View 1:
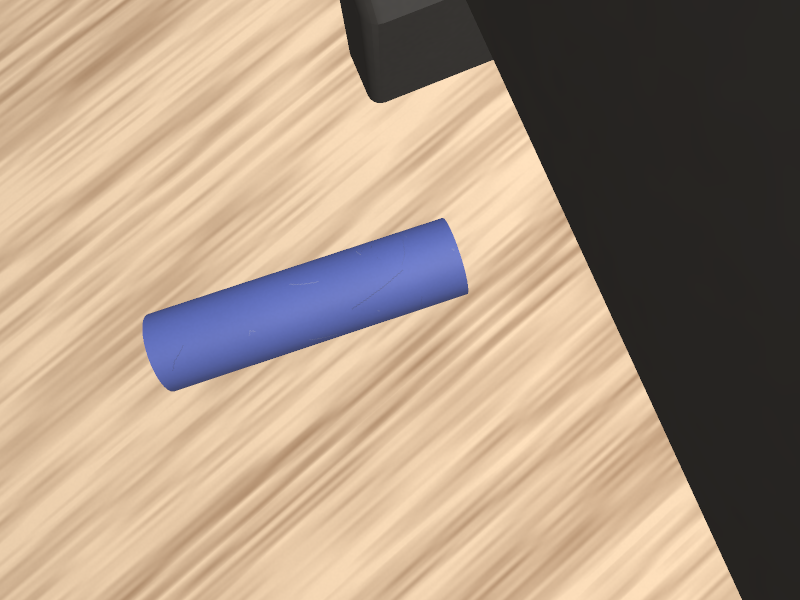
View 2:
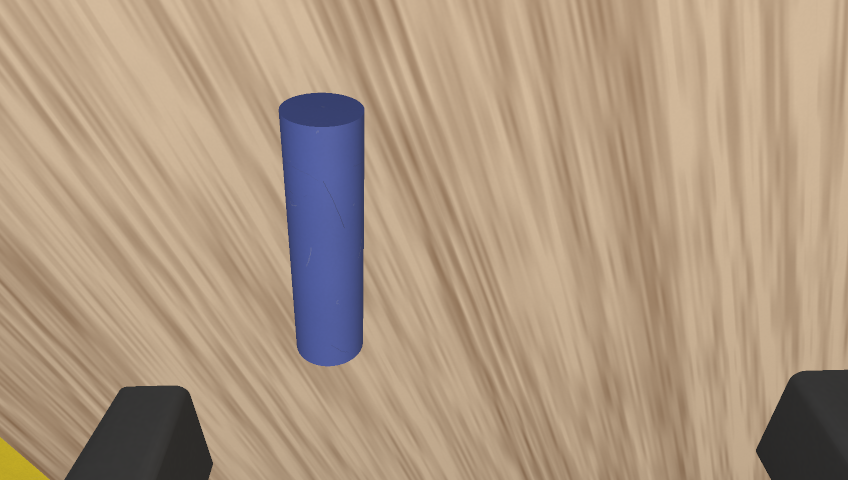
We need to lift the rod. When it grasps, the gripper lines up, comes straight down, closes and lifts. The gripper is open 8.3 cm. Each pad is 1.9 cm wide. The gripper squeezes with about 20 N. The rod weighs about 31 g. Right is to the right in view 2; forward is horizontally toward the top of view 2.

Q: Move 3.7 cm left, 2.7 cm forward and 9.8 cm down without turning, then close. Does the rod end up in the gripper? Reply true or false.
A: false

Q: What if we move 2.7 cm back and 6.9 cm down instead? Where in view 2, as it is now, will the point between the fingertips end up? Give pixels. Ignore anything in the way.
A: [454, 273]
